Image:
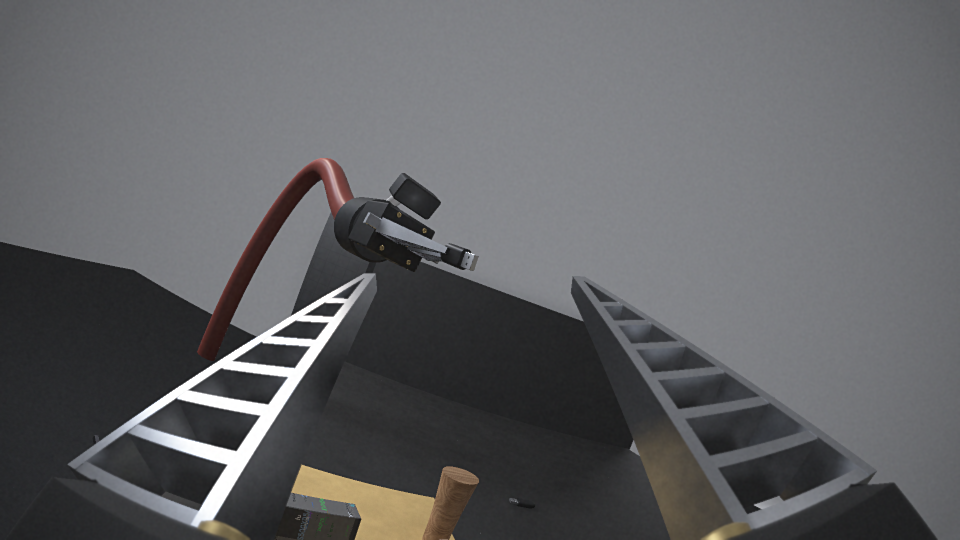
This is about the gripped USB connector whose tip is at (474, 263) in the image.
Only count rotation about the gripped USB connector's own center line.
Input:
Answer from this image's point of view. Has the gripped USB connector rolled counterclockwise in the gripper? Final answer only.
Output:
yes
